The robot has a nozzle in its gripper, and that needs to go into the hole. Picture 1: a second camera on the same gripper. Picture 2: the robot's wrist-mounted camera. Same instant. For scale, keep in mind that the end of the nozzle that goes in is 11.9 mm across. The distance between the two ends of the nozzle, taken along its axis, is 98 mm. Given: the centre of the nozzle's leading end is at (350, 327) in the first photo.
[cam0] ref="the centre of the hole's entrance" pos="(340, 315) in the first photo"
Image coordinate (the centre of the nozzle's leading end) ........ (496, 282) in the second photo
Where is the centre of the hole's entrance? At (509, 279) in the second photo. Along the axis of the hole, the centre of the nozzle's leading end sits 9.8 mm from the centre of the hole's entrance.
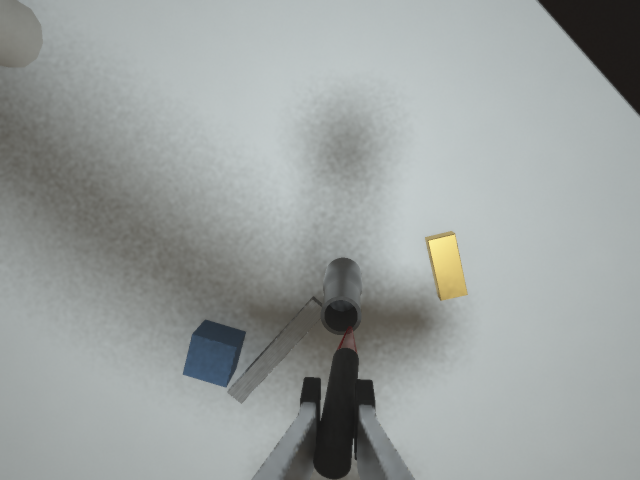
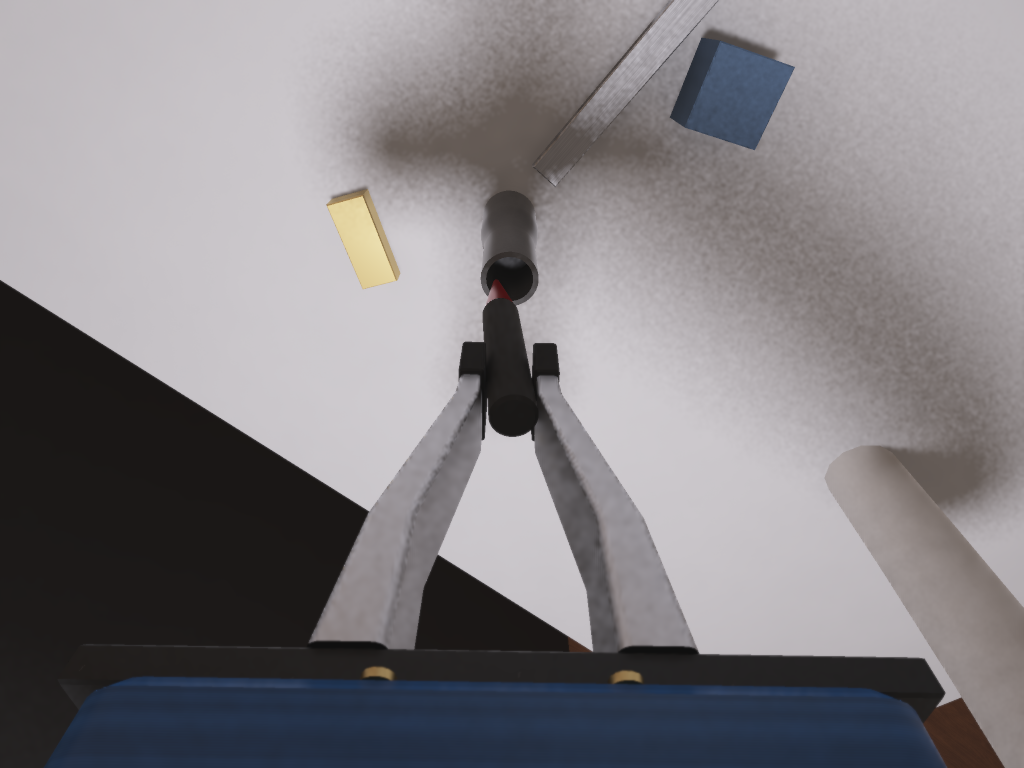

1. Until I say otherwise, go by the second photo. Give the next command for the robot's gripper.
Swing the nozzle's tail end 3° to the left and 3° away from the viewer, pivoting on its tip. Move the nozzle 5.3 mm to the right and 2.8 mm away from the viewer. Then guide it straight in.
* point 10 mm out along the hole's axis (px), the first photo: (340, 322)
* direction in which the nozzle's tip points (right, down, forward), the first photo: [0.13, -0.25, 0.96]
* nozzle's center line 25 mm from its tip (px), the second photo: (499, 306)
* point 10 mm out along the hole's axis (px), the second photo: (509, 289)
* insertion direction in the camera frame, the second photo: [-0.01, -0.54, 0.84]
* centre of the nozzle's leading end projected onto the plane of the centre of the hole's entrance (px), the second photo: (496, 272)
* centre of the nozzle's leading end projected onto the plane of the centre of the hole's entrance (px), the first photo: (350, 321)
